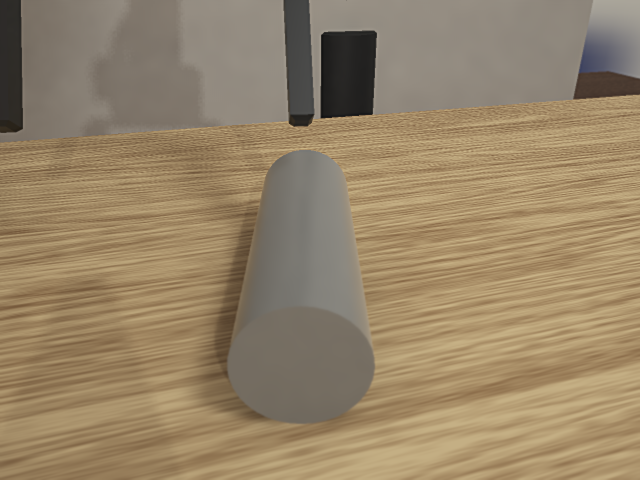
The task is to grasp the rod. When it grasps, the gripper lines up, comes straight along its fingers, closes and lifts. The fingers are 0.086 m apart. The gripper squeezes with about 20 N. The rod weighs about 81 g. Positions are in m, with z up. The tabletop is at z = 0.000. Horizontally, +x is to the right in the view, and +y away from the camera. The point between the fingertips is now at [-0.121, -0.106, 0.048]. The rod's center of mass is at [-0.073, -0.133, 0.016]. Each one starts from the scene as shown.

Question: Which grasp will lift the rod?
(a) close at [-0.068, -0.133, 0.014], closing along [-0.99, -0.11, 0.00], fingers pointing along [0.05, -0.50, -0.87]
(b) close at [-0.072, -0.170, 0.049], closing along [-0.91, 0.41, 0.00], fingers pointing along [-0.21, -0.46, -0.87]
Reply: (a)
